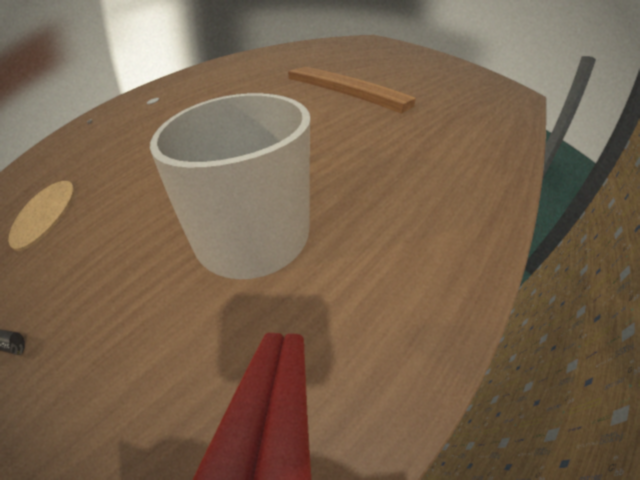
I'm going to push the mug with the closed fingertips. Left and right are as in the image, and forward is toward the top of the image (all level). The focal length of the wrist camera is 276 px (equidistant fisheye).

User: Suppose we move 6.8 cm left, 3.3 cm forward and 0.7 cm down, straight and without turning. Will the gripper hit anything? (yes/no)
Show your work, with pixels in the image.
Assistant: Path of the gripper's tip: (284, 340) to (155, 269)
Height above the table: 3.5 cm to 2.8 cm
Nothing is in the way.
Answer: no
